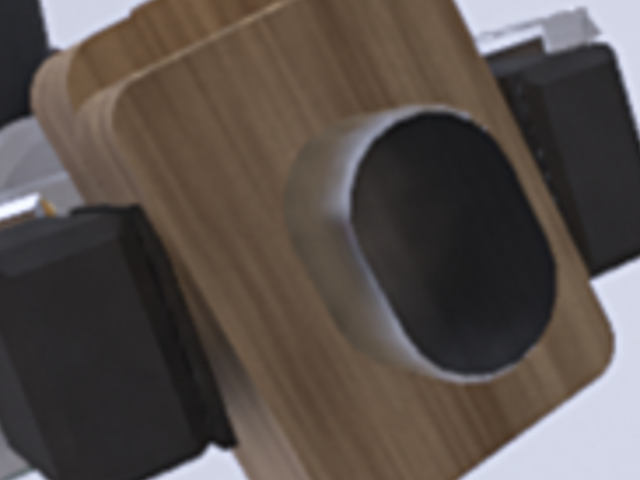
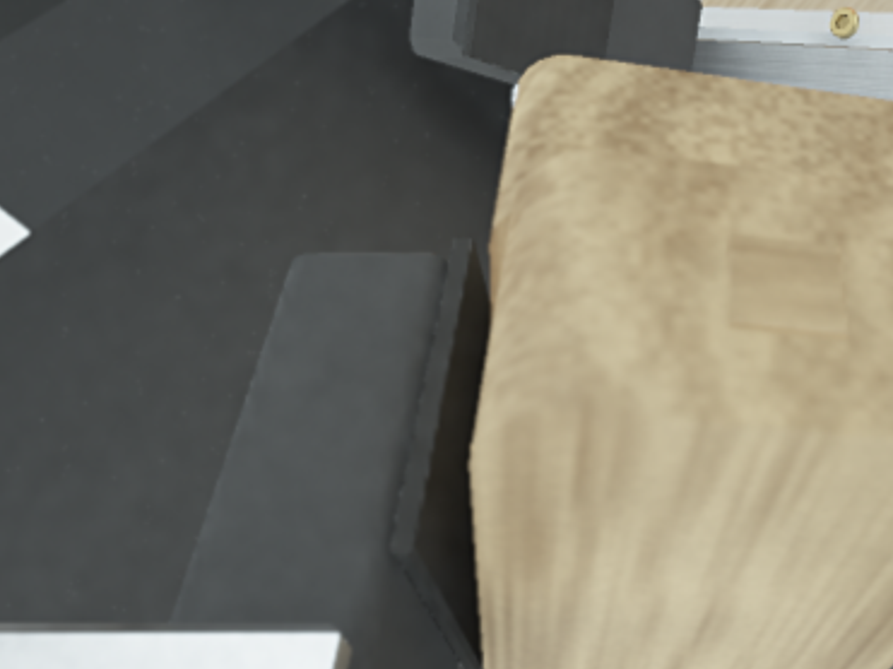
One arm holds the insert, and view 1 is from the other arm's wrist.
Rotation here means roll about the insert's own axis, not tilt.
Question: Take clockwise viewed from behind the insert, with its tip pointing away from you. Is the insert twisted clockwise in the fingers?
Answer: yes

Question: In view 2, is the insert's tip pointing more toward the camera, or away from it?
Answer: away
